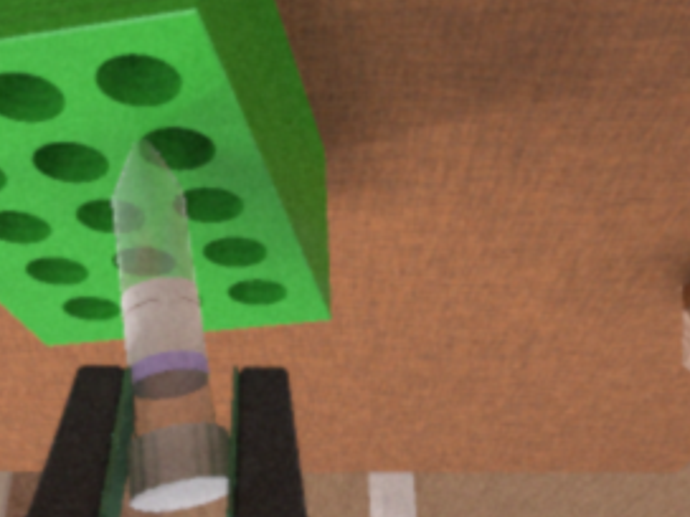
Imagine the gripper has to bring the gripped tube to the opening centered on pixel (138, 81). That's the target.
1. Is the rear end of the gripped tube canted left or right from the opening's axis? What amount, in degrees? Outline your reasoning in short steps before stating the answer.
Tip at [141, 144]
50 mm back along its center line: [176, 433]
If it were straight, that would be at [108, 439]
The difference has a component of 66.5 px right
At about 7.13 px/mm, that's 66.5 / 7.13 = 9.3 mm
Its rear end leans asin(9.3 / 50) = 11° that way, so its tip points left
=> right, 11°

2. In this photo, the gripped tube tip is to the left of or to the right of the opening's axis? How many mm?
right, 1.7 mm

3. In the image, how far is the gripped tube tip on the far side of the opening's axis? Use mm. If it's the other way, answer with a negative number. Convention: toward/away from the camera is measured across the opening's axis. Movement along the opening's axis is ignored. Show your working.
Tip at [141, 144], opening at [138, 81]
Gap along the axis ≈ 2.1 mm
Pushed straight in, it lands at [142, 134]
Its miss has a component of 52.4 px to the far side
Scale that way ≈ 3.44 px/mm
Offset = 52.4 / 3.44 = 15.2 mm
=> 15.2

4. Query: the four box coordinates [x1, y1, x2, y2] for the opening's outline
[95, 53, 182, 106]

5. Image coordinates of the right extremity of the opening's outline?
[182, 86]

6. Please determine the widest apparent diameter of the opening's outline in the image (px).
88 px

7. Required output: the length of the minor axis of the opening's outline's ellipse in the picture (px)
53 px

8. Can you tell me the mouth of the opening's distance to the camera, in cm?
14.9 cm

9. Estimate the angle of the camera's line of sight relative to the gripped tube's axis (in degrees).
56°

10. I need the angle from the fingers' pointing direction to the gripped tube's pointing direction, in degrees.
24°
